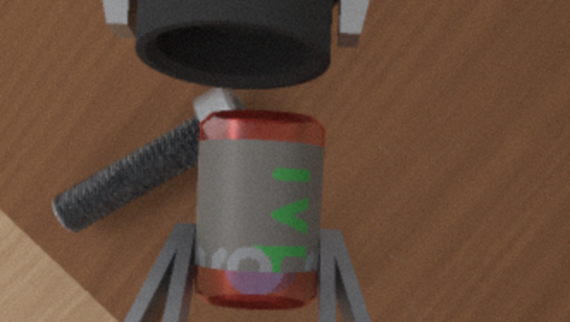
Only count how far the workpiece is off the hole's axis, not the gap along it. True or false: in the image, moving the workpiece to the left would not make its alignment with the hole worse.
True

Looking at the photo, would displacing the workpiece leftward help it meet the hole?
Yes

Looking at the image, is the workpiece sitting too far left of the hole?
No

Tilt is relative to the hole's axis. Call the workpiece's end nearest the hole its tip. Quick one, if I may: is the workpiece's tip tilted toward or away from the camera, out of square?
Toward
